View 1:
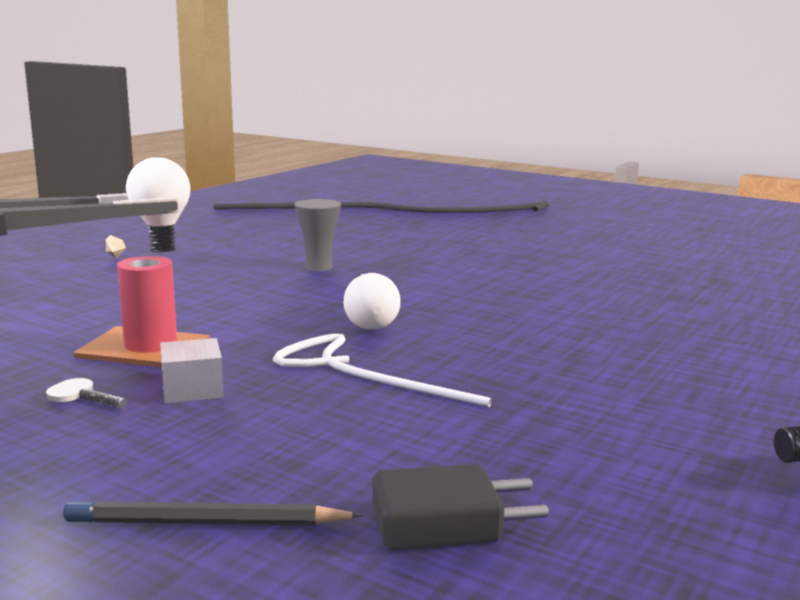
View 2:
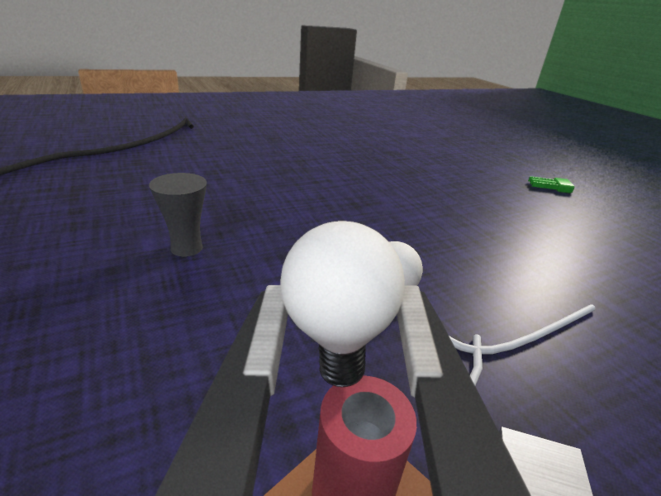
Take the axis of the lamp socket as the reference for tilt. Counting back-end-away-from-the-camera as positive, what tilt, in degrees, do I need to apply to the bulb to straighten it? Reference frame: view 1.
-5.6 degrees
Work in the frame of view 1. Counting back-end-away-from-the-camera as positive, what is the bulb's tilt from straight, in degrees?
5.6 degrees
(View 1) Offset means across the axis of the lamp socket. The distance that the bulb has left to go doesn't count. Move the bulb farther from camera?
No
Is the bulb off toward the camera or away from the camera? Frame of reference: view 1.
away from the camera
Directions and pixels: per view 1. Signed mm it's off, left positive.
-9.7 mm
